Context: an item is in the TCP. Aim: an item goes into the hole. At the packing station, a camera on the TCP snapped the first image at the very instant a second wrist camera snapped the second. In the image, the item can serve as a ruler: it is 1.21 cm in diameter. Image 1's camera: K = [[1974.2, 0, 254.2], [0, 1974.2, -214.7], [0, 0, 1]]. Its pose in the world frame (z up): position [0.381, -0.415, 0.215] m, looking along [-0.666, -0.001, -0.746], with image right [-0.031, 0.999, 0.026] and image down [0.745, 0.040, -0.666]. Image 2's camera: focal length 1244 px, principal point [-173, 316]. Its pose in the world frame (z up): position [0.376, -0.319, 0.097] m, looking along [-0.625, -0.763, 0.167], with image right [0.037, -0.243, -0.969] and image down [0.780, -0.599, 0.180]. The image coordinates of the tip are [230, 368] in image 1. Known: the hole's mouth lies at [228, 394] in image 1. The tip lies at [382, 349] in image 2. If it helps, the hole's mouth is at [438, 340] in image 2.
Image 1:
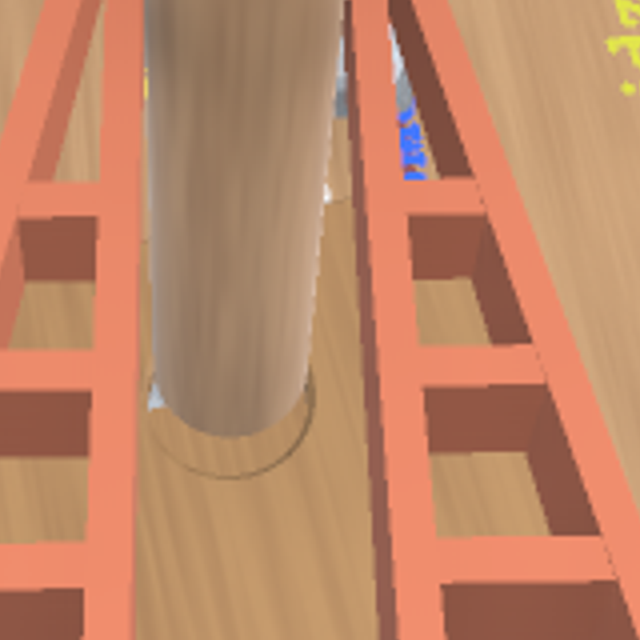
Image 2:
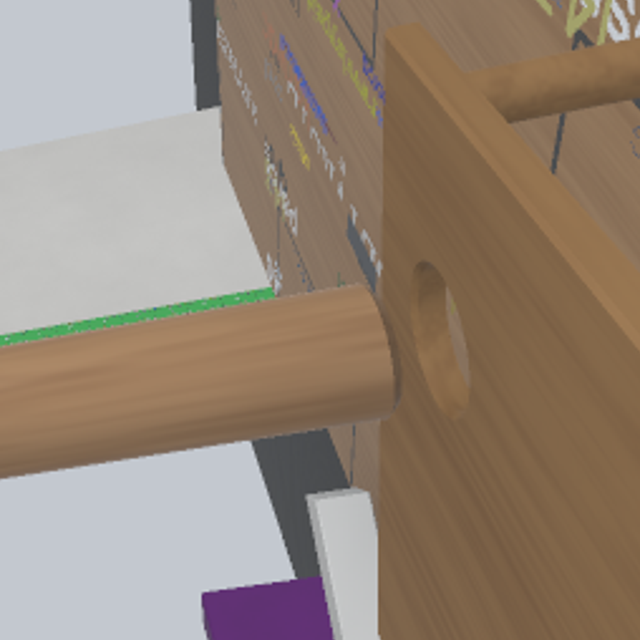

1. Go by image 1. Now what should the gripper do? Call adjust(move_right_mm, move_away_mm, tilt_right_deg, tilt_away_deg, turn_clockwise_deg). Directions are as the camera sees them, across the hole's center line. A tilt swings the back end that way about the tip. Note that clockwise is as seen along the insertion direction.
adjust(-0.1, 0.0, 0, 0, 0)
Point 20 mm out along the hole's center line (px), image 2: [203, 379]
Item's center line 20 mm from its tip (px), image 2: [151, 387]
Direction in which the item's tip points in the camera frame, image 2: [0.97, -0.18, -0.17]
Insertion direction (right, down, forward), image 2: [0.97, -0.18, -0.17]
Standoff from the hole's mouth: 4.7 mm
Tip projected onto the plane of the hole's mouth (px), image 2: [438, 339]
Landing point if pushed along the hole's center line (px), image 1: [229, 394]

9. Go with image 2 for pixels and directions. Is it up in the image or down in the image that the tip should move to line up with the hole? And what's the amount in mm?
0.0 mm

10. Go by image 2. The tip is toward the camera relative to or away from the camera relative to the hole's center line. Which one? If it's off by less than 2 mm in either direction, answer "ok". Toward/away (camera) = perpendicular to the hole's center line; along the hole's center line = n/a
ok
